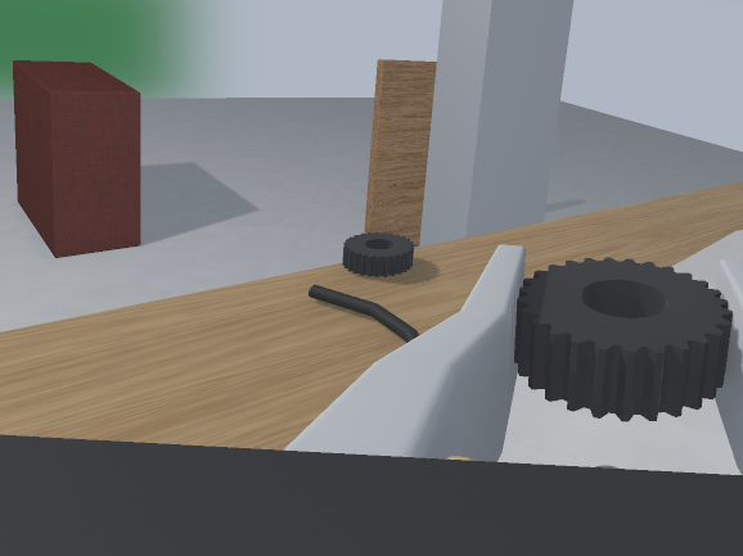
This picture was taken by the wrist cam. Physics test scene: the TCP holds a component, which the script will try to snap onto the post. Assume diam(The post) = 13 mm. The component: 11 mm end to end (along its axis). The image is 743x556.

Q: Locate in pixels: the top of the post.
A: [609, 482]

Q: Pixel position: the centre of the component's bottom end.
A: [619, 357]

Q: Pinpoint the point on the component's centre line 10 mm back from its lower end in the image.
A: [623, 302]

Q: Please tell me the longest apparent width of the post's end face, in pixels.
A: 51

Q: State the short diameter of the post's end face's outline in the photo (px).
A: 35

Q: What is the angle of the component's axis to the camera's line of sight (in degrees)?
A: 61

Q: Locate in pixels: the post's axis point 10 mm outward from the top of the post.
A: [618, 432]

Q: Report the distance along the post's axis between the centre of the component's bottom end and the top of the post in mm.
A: 24.1 mm

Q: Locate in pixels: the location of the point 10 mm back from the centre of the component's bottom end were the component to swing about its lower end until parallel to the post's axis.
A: [628, 302]

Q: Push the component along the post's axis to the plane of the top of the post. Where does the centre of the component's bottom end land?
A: [598, 481]

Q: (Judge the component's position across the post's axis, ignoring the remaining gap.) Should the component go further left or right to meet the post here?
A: right

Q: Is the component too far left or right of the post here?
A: left

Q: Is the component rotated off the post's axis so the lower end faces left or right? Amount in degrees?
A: 4 degrees right

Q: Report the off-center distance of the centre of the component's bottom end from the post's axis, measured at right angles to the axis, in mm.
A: 2.1
